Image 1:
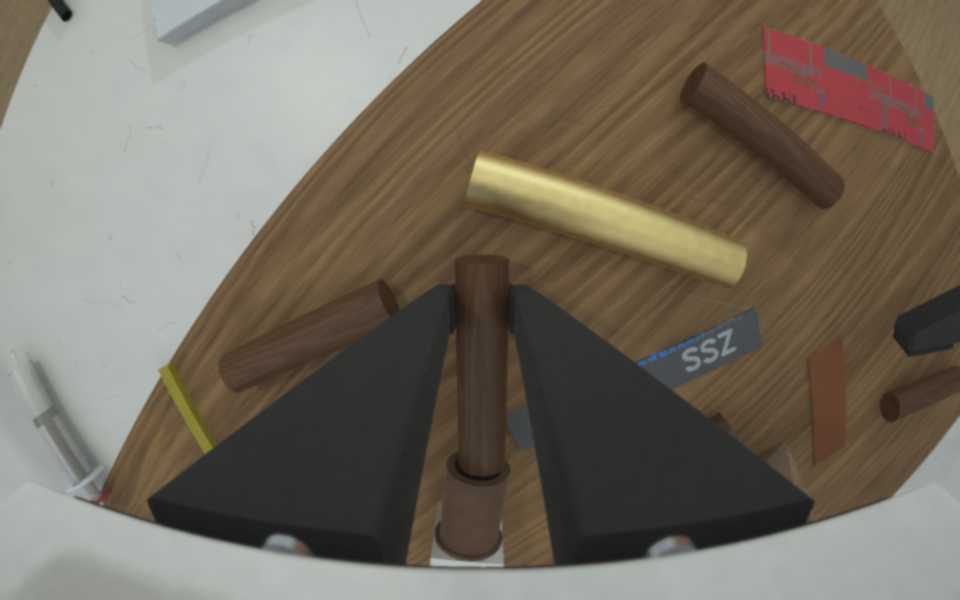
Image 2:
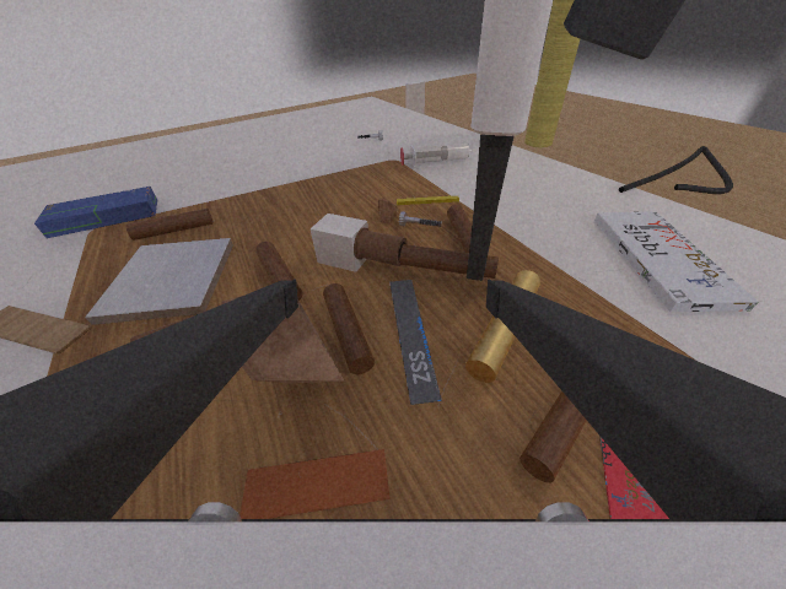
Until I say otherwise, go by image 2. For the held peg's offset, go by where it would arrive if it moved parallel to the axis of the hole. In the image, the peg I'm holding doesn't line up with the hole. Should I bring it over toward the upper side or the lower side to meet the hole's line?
upper
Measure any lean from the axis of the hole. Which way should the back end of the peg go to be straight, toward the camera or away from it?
Toward the camera, by 5°.
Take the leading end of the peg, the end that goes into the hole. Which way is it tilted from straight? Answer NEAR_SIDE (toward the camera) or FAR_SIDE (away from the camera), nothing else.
NEAR_SIDE
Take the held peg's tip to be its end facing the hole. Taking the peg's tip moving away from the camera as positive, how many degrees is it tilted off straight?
-5°
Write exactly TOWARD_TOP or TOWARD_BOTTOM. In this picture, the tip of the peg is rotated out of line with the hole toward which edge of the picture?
TOWARD_BOTTOM
